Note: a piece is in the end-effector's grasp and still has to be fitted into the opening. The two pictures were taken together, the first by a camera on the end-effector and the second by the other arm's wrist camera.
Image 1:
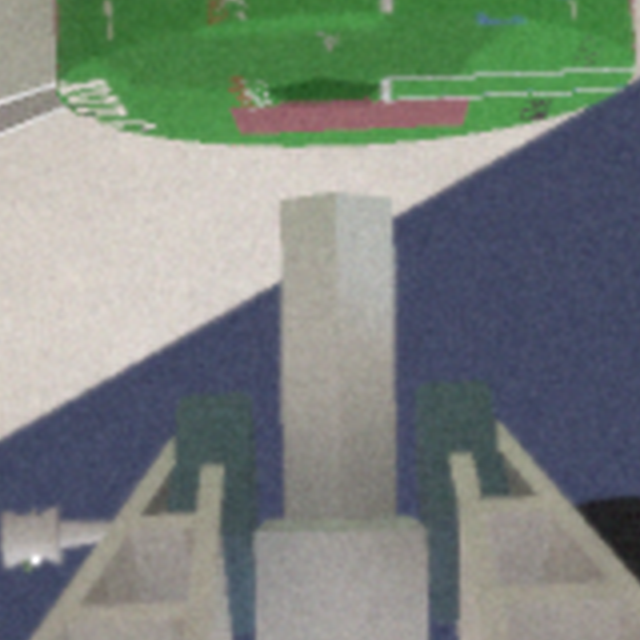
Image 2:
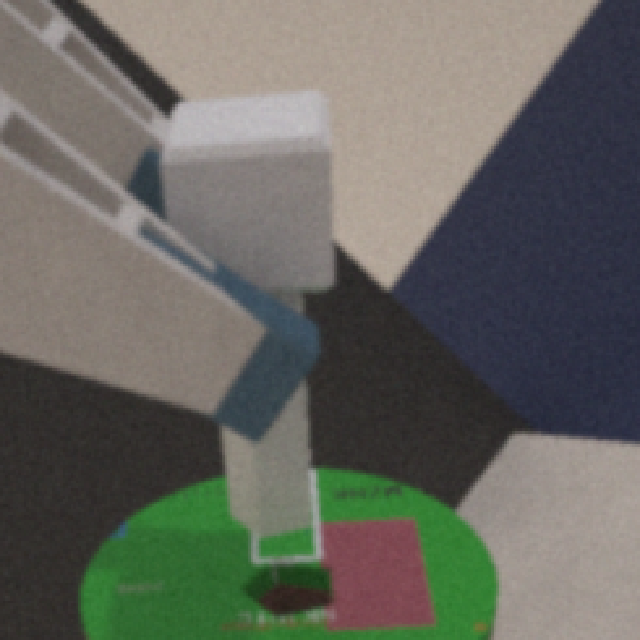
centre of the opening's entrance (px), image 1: x=323, y=94
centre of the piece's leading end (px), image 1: x=336, y=201
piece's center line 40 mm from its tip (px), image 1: x=341, y=603
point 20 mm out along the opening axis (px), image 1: x=329, y=291
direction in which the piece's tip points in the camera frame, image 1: [-0.01, -1.00, 0.03]
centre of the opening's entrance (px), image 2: x=291, y=586
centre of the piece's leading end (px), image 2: x=275, y=512
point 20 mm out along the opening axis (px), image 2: x=286, y=455
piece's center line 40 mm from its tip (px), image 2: x=251, y=184
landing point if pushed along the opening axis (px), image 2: x=278, y=582
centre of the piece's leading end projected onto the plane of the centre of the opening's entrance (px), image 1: x=332, y=89
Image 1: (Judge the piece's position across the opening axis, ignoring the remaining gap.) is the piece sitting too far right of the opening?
yes
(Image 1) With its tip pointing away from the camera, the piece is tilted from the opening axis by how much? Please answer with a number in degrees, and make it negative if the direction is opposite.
1
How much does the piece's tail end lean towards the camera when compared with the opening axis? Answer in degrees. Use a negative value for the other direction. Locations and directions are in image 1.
1
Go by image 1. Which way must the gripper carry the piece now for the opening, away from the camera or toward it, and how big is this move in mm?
Away from the camera, 1.8 mm.
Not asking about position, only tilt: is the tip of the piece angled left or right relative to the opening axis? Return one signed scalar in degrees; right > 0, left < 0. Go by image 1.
1
